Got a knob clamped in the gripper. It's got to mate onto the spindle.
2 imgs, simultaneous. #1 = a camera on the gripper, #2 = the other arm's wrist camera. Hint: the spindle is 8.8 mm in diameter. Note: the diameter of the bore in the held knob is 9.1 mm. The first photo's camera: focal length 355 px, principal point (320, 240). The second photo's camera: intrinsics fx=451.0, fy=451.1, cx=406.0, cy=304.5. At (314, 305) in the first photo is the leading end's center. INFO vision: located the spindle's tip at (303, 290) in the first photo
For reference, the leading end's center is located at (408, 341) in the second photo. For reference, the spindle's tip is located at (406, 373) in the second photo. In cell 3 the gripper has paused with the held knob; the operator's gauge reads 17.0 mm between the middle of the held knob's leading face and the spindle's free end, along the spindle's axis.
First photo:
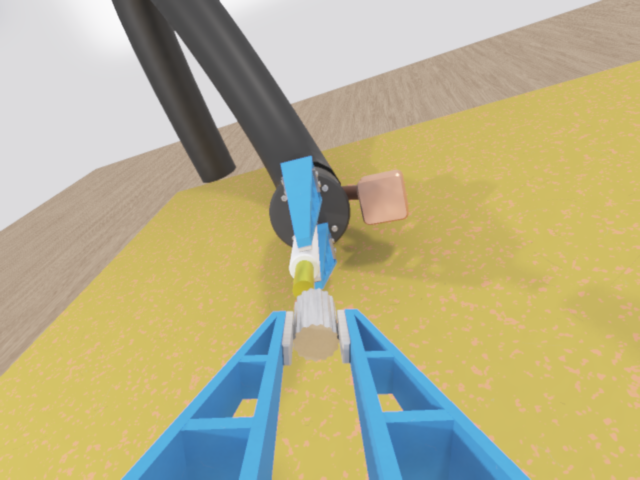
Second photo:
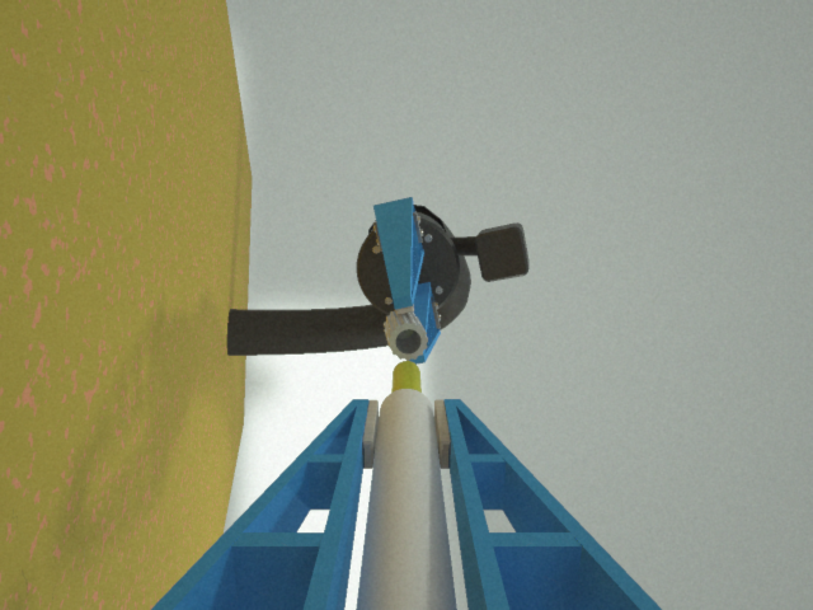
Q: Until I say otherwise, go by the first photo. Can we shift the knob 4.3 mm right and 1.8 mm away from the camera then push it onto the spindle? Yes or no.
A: No. That move goes the wrong way. Tilt the knob's rear end 8 degrees towards the camera, pivoting on its leading end. Shift the knob 4.3 mm left and 1.8 mm away from the camera. Then slide it straight on.
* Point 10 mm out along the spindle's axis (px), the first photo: (303, 301)
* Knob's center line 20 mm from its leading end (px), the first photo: (316, 343)
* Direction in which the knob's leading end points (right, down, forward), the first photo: [-0.03, -0.40, 0.92]
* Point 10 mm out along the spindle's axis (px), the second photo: (406, 361)
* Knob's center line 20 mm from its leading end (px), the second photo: (401, 325)
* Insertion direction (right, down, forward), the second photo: [0.00, 0.26, -0.97]
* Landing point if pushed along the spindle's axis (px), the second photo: (408, 360)
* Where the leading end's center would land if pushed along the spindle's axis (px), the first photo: (314, 286)
